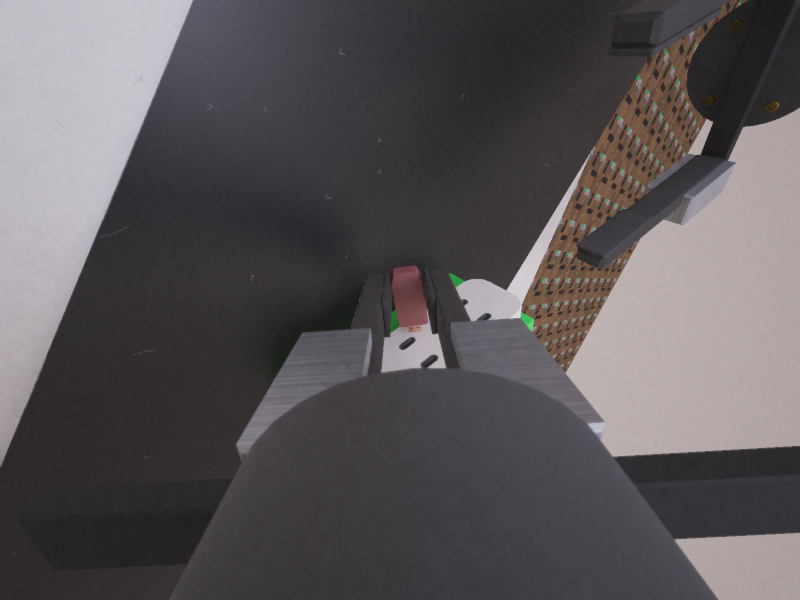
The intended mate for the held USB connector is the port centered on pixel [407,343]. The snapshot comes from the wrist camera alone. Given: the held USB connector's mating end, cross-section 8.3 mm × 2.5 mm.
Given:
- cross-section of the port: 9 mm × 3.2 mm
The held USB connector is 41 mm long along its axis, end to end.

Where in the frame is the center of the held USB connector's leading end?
(415, 330)
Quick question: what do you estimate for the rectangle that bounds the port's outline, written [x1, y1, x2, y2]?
[400, 338, 414, 348]
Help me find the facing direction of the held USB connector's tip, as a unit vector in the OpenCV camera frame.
[0.15, 0.74, 0.66]
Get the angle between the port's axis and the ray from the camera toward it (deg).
41°
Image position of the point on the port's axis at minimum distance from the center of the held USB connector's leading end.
(407, 340)
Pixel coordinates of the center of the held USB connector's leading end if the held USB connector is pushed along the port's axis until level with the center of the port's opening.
(415, 333)
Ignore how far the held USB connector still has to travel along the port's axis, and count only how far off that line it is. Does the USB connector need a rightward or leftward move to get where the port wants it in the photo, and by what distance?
Leftward, 5.2 mm
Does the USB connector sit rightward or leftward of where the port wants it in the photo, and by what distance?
Rightward, 5.2 mm
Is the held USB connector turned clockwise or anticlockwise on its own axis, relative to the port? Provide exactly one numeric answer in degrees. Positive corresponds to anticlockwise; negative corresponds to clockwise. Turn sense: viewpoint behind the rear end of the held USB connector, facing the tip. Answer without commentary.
-38
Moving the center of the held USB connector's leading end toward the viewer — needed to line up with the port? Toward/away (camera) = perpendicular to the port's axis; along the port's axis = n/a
Yes
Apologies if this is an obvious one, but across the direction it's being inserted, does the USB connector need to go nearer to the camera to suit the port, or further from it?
nearer
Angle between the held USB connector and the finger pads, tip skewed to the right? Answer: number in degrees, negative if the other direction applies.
5
